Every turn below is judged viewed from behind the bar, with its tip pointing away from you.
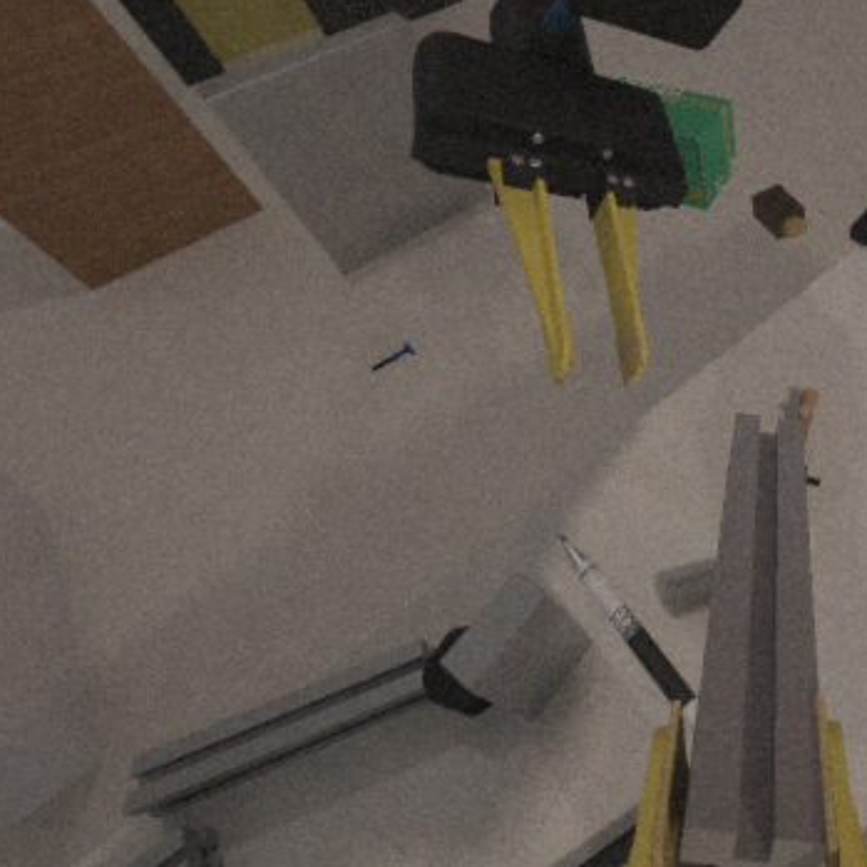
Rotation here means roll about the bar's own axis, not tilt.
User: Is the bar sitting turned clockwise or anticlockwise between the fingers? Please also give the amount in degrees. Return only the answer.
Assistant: Clockwise, 11 degrees
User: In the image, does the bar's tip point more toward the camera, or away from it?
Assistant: Away
